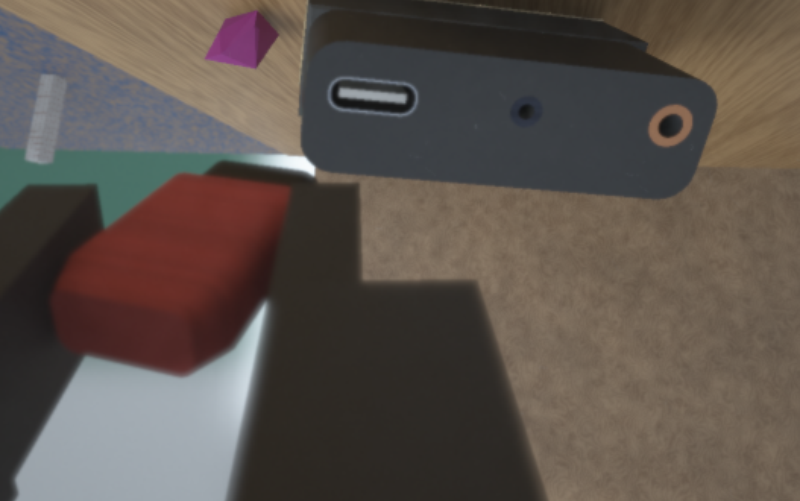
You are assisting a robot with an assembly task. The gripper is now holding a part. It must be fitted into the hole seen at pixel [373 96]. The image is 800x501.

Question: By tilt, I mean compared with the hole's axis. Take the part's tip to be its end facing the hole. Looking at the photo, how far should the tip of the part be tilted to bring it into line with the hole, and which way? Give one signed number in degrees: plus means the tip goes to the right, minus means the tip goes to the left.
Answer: -20°
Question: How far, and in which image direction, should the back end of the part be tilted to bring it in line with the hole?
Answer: 20° to the right
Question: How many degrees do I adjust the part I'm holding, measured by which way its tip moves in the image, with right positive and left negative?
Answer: -20°
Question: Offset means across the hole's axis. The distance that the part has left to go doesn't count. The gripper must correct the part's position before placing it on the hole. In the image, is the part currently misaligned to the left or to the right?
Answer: To the left
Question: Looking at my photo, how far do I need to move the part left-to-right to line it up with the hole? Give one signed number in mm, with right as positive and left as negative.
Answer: +23.2 mm
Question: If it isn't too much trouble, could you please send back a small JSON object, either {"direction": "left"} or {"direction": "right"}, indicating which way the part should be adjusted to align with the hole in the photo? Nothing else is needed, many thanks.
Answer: {"direction": "right"}
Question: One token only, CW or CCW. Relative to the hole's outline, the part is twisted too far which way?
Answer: CCW
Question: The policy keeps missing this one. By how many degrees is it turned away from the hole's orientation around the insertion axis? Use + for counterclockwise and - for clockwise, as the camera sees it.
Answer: 7°
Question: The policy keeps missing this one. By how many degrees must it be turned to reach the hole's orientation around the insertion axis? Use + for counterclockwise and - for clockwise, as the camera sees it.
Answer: -7°
